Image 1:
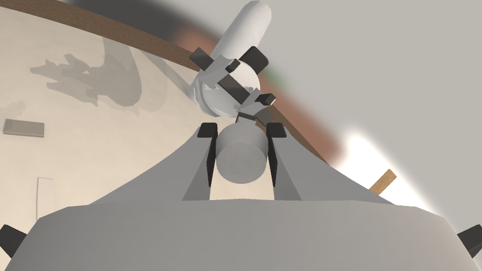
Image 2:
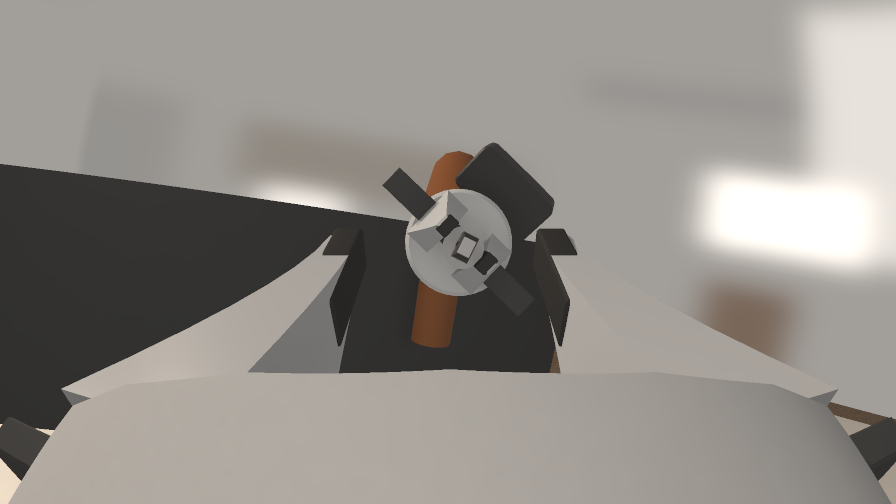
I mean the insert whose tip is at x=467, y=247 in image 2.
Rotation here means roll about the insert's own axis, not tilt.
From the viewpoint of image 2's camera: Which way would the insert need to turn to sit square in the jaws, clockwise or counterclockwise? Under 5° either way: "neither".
Clockwise

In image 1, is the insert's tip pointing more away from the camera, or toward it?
Away
